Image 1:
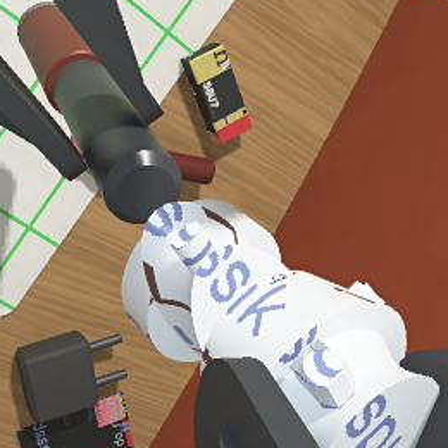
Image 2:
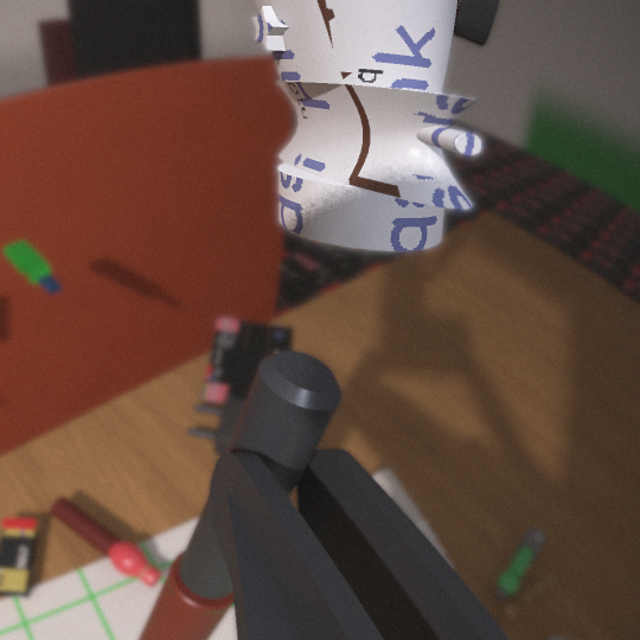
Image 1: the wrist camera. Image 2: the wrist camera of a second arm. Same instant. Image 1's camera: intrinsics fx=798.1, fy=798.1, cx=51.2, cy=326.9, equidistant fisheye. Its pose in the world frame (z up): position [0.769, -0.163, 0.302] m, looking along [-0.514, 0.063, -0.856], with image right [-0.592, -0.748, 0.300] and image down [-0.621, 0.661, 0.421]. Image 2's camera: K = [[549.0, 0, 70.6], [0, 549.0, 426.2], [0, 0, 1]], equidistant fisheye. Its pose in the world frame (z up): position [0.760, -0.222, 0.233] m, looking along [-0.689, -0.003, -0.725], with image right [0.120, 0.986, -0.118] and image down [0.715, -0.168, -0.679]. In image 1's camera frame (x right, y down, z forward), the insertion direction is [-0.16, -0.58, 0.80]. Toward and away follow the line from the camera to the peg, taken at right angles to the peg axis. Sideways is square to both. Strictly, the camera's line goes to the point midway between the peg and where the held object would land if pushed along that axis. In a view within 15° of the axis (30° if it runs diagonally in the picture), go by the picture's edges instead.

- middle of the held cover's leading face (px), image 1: [188, 268]
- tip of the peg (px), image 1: [146, 192]
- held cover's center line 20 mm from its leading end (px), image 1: [264, 338]
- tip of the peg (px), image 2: [305, 370]
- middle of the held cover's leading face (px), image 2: [360, 226]
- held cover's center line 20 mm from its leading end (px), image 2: [361, 87]
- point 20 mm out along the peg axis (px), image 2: [347, 263]
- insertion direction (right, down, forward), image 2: [-0.09, 0.73, 0.68]
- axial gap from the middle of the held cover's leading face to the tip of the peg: 26.0 mm
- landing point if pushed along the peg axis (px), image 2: [305, 368]
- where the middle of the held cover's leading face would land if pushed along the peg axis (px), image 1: [145, 195]
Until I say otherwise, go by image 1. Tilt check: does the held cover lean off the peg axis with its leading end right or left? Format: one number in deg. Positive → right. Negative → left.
-13
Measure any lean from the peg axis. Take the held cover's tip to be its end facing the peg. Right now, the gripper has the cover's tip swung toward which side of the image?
Left
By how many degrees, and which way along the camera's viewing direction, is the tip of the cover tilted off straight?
8° toward the camera
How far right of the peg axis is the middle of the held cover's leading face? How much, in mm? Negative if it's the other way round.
-0.3
